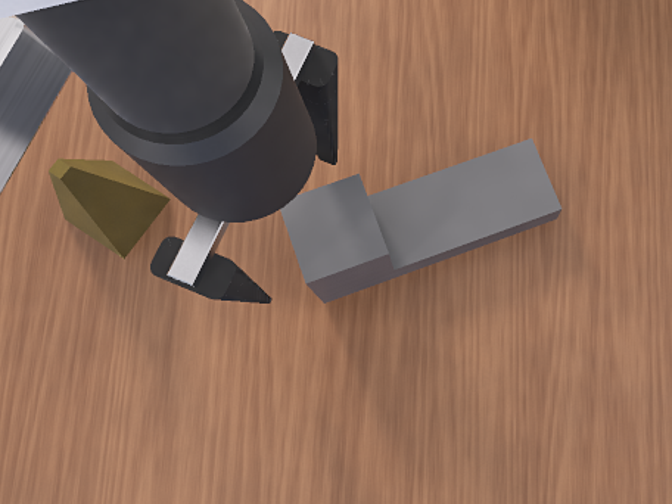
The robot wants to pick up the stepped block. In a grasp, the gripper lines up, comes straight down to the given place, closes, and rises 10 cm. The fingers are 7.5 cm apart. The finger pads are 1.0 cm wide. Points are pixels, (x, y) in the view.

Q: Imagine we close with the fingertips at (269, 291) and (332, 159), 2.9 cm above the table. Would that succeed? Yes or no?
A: No
